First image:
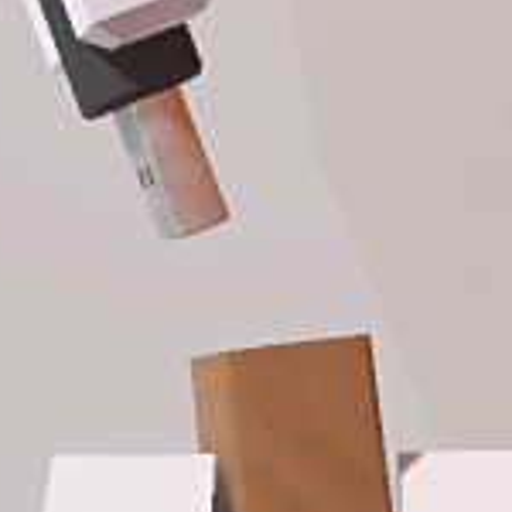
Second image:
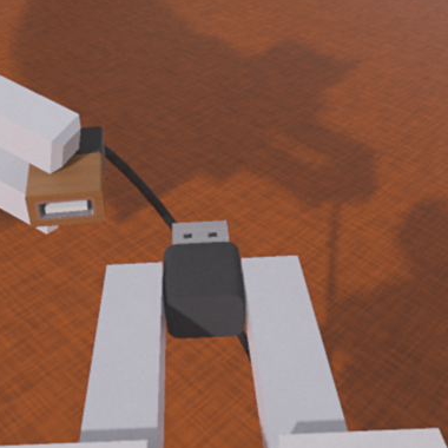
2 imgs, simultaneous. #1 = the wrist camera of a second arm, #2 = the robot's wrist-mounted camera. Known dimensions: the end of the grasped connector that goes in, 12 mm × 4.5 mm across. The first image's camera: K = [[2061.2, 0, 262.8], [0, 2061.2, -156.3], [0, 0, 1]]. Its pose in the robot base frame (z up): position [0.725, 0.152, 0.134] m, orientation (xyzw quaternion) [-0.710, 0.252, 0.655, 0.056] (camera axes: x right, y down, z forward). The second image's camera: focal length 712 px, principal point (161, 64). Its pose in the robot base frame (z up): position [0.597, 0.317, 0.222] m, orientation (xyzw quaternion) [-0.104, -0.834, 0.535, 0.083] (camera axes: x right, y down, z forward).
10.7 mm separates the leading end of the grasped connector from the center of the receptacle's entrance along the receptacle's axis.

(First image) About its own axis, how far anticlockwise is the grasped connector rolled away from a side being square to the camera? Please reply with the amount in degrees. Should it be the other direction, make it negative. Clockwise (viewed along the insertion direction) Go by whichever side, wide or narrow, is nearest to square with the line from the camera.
9
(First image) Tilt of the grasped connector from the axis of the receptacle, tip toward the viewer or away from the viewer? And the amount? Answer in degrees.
away, 7°
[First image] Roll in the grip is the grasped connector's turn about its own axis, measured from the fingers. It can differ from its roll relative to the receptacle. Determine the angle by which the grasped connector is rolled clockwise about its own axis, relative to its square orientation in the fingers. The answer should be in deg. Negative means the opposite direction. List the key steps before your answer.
Across its tip, its midline runs from (170, 240) to (219, 220)
Square in the fingers, that would run from (170, 240) to (219, 220)
So it's rolled about 0°
Answer: 0
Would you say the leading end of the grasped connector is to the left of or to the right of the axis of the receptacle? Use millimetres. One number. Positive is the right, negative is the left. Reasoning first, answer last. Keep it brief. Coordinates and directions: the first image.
Tip at (195, 230), receptacle at (275, 346)
Gap along the axis ≈ 10.7 mm
Pushed straight in, it lands at (209, 359)
Its miss has a component of 66.1 px to the left
Scale that way ≈ 13.08 px/mm
Offset = 66.1 / 13.08 = 5.1 mm
Answer: -5.1
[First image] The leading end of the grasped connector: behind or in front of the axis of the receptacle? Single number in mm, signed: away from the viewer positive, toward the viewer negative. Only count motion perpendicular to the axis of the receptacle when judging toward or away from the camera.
29.6
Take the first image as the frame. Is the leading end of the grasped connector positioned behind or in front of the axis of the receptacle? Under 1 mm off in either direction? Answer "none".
behind
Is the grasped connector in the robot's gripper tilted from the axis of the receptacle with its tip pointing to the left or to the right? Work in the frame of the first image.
right
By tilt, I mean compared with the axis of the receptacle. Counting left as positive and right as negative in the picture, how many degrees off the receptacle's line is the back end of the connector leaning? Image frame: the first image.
15°
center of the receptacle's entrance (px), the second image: (65, 209)
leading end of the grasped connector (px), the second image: (199, 230)
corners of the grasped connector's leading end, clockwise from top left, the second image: (172, 222), (226, 220), (227, 237), (173, 240)
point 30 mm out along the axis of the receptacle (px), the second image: (59, 319)
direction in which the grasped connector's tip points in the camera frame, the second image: [0.02, -0.31, 0.95]
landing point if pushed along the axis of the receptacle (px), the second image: (194, 196)
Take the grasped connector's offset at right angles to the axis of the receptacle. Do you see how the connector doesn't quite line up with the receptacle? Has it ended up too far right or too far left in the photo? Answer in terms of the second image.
It's ended up too far right.
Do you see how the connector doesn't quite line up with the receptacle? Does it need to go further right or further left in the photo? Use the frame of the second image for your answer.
It needs to go further left.
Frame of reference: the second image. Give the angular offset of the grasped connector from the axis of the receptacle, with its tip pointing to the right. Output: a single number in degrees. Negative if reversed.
5
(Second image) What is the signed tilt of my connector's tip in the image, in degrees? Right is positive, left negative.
5°
